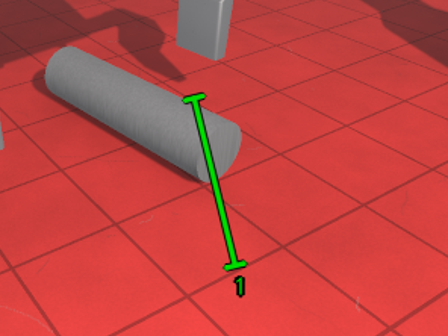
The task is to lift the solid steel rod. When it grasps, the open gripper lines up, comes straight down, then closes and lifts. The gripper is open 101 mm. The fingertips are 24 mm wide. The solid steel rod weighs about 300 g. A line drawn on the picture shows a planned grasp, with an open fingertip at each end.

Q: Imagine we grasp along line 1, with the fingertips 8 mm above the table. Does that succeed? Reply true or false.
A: false
